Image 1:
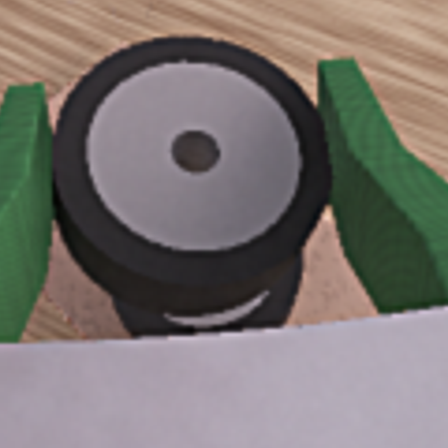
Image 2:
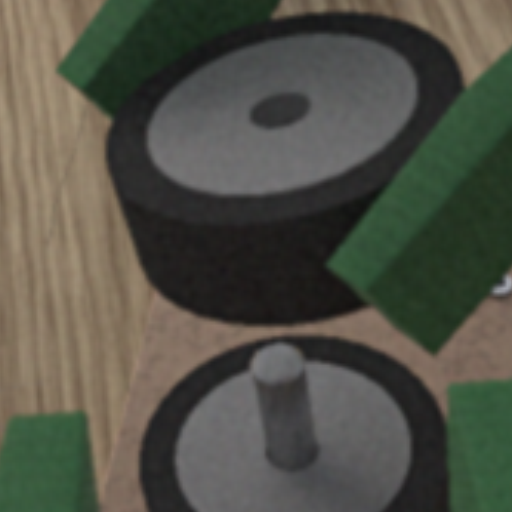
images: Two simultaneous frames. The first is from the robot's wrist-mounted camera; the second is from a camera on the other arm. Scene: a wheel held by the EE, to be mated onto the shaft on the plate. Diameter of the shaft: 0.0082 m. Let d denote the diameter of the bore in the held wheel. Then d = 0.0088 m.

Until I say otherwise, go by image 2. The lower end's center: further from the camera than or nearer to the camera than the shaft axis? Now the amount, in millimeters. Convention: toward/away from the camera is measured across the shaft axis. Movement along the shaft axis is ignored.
1 mm further

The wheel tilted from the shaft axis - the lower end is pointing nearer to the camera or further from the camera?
nearer

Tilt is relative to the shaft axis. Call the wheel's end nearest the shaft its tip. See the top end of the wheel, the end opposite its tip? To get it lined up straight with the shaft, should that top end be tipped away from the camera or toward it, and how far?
Toward the camera, 7 degrees.

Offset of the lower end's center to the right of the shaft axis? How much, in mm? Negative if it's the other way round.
+8

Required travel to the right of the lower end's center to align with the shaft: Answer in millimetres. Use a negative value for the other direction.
-8

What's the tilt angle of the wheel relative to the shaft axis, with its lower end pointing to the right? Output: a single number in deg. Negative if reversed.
+6

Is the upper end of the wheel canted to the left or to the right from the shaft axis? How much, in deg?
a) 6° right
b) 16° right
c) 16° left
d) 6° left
d
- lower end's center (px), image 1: [182, 195]
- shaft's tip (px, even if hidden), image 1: [202, 220]
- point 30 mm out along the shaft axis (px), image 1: [199, 161]
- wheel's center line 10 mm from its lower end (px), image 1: [189, 172]
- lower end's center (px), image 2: [307, 213]
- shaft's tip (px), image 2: [277, 361]
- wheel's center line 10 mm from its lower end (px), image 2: [292, 158]
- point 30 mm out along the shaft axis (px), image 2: [254, 222]
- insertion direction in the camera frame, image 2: [0.17, 0.74, 0.66]
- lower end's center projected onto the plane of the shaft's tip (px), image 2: [326, 350]
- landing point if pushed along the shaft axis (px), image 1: [187, 249]

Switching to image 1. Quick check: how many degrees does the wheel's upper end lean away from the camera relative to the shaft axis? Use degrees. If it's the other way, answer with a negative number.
0
